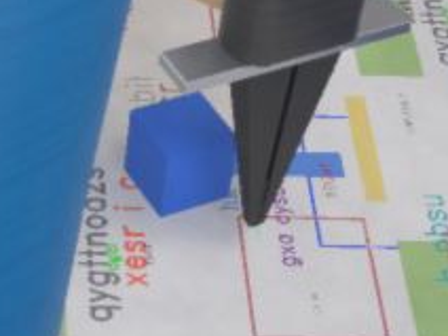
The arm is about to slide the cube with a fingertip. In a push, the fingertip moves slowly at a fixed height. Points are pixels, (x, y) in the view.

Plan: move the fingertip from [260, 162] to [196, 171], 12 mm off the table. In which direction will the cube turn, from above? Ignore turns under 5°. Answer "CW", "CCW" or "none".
CW
